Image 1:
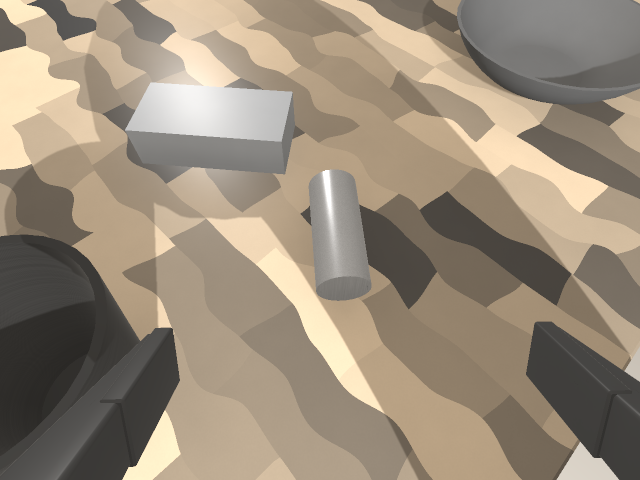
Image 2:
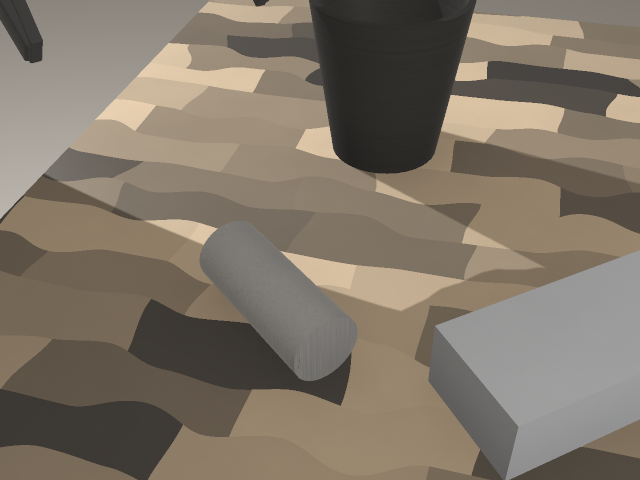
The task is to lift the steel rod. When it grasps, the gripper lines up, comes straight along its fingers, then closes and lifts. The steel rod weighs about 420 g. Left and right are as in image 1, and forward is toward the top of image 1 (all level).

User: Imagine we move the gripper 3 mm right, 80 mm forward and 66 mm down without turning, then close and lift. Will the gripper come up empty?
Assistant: Yes

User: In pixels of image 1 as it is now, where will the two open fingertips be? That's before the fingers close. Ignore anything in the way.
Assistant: [248, 241] and [437, 238]

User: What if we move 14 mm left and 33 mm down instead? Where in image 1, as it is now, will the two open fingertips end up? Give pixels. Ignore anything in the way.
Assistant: [165, 381] and [448, 376]

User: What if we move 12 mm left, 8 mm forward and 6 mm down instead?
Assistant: [147, 335] and [473, 330]

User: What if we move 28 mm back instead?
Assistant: [155, 466] and [560, 458]

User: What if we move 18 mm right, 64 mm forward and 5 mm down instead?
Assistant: [259, 190] and [521, 187]

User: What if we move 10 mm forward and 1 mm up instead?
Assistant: [182, 319] and [521, 313]

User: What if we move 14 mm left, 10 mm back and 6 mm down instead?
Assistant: [128, 396] and [481, 389]

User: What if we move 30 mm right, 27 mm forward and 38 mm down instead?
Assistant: [293, 315] and [543, 311]
